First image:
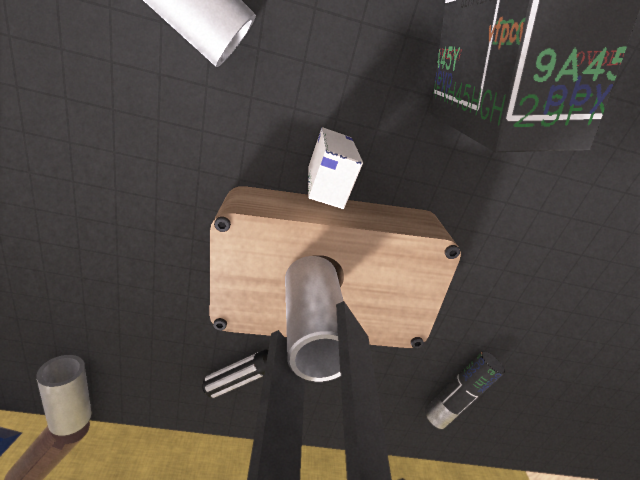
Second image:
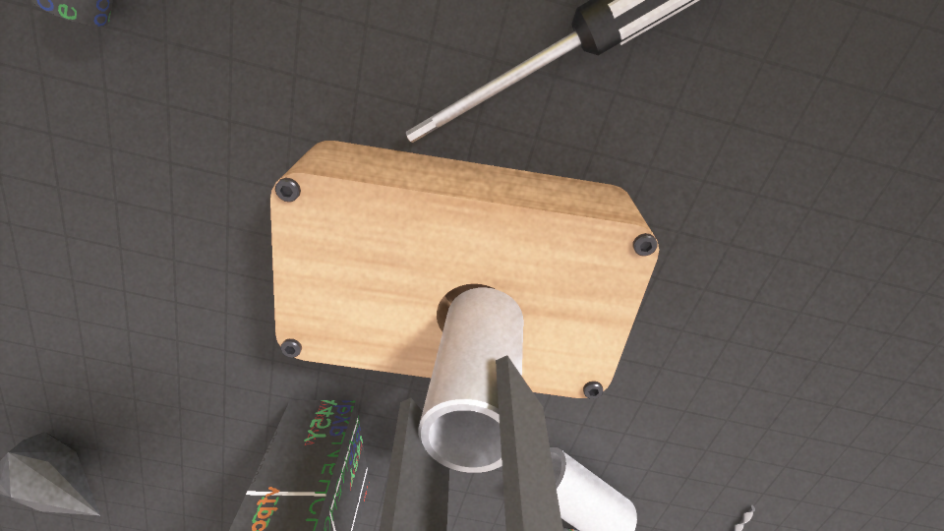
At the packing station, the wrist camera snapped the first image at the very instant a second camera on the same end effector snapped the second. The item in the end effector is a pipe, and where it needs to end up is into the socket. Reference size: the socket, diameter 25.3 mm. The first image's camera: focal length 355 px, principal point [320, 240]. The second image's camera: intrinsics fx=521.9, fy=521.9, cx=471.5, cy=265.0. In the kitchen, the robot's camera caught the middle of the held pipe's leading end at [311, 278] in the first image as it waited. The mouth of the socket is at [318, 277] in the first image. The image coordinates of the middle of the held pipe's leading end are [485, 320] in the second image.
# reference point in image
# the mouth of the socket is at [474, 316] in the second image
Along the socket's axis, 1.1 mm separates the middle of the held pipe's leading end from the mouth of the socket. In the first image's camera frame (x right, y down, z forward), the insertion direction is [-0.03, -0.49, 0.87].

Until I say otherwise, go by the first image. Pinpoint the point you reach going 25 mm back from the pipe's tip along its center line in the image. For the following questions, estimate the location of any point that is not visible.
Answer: [315, 312]
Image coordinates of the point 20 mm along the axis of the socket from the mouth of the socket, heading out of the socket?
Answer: [319, 304]
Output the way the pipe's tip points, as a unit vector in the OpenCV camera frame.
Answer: [-0.10, -0.48, 0.87]
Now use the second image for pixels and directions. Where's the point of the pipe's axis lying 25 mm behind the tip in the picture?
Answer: [477, 371]
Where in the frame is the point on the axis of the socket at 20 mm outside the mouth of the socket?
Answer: [473, 355]
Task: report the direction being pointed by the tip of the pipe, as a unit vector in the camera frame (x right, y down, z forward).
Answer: [0.10, -0.49, 0.87]
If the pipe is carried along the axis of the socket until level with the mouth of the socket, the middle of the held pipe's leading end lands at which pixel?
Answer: [485, 318]
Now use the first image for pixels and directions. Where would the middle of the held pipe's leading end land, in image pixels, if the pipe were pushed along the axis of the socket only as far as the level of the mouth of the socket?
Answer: [311, 276]
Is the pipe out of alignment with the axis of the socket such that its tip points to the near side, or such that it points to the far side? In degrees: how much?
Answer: 0°
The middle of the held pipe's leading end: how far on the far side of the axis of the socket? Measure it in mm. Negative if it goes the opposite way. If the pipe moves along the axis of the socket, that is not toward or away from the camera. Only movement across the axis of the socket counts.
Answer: -0.6
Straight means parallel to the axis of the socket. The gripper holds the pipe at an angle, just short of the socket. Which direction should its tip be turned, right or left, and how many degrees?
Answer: Right, 4 degrees
